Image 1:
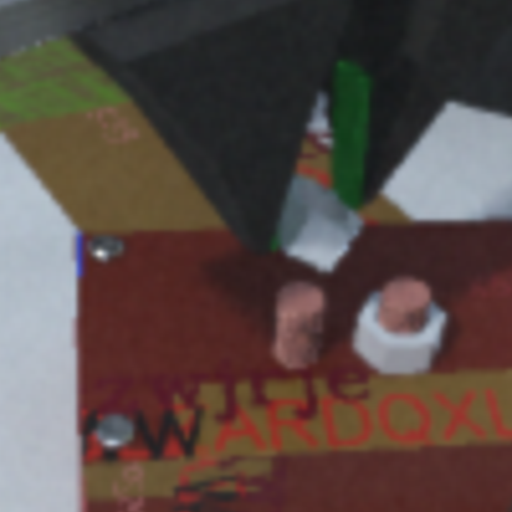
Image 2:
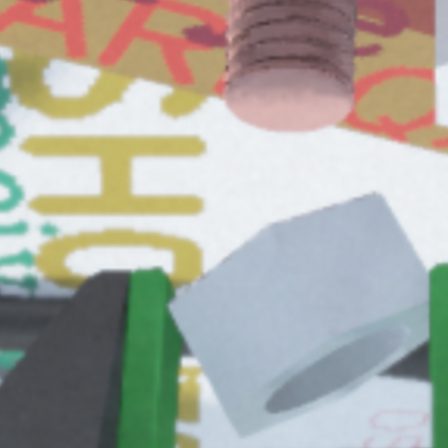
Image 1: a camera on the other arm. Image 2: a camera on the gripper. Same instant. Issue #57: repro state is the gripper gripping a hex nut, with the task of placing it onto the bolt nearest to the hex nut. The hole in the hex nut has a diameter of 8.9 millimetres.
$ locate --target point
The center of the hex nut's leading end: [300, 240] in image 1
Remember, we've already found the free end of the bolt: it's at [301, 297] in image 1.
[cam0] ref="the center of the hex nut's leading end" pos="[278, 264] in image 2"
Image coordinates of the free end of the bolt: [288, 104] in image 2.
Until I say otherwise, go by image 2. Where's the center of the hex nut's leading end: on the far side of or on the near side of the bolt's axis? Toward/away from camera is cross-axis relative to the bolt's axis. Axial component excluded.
near side

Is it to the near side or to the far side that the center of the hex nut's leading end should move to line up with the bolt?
far side

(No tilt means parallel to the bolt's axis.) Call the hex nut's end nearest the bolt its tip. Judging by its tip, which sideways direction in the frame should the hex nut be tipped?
Right

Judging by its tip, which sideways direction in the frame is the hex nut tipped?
Left

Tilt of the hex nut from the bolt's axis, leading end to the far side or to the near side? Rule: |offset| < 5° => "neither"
neither

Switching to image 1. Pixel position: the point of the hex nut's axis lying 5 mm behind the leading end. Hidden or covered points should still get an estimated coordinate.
[317, 214]

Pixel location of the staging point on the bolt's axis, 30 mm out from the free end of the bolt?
[316, 137]

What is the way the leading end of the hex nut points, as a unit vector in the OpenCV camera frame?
[-0.49, 0.65, 0.58]

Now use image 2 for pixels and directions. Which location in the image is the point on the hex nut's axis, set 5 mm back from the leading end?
[321, 341]

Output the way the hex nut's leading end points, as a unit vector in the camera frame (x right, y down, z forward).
[-0.50, -0.83, 0.24]

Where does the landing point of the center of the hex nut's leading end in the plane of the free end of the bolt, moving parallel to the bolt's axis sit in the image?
[285, 93]

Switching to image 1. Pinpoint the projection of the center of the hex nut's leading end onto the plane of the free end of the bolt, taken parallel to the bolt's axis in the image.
[295, 293]

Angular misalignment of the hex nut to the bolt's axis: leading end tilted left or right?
left
